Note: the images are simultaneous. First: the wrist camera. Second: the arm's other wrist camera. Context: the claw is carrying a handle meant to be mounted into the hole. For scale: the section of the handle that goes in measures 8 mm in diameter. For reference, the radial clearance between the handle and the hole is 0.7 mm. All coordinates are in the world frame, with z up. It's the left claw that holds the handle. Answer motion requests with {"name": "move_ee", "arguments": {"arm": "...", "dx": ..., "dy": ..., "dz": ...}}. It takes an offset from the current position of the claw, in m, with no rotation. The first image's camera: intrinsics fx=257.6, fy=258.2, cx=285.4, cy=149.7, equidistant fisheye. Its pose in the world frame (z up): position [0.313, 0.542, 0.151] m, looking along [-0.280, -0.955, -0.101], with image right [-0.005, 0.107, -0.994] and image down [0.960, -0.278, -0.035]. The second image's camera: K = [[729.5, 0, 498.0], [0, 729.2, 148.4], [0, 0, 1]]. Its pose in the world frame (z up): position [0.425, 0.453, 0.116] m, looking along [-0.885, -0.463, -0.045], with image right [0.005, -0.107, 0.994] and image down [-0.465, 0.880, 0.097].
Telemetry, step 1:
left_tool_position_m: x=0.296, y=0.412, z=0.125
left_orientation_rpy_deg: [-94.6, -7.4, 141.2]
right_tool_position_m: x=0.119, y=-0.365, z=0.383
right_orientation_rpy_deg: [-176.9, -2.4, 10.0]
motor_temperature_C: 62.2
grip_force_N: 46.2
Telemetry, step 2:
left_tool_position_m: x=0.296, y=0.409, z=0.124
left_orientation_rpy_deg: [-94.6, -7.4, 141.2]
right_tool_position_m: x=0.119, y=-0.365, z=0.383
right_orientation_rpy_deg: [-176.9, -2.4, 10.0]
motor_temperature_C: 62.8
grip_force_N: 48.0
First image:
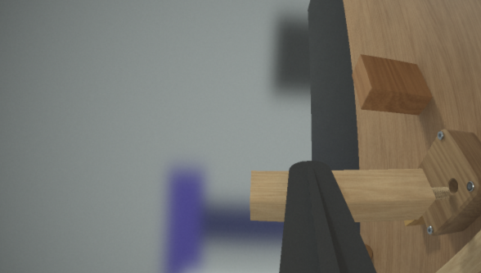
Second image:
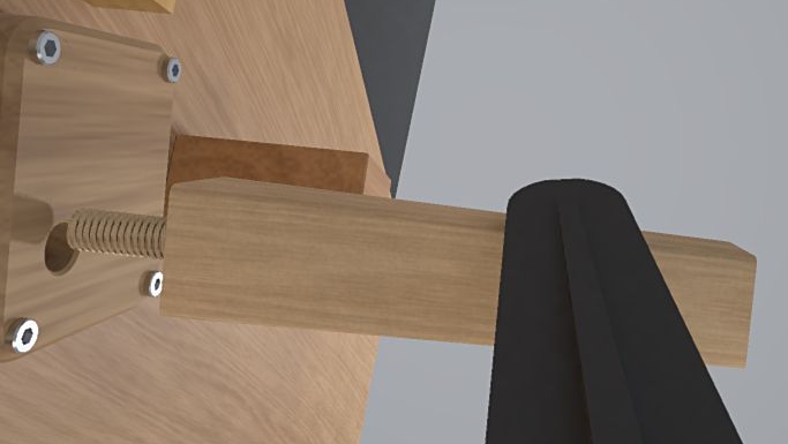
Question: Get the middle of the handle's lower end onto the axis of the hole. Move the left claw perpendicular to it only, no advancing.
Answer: {"name": "move_ee", "arguments": {"arm": "left", "dx": -0.004, "dy": 0.003, "dz": 0.000}}
